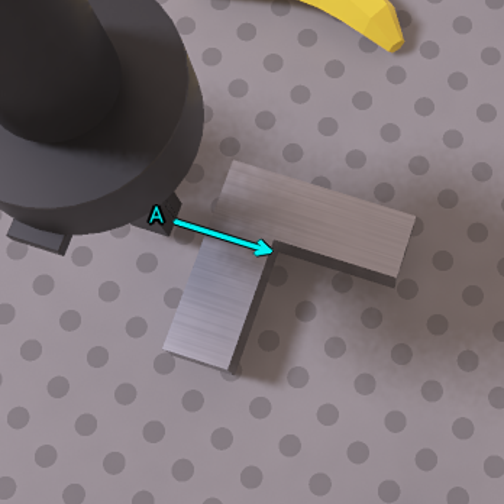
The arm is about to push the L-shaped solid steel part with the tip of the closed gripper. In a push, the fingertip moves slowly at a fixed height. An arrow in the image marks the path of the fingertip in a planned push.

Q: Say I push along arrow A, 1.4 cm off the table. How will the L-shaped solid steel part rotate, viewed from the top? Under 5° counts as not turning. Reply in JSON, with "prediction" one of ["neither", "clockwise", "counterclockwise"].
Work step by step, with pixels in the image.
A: The push goes from (175, 221) to (269, 251).
In the image, it goes mostly right.
The center of mass is at (277, 254).
The push's line passes through the center of mass.
Pushing right, through the center of mass, slides it with almost no turn.
Answer: {"prediction": "neither"}
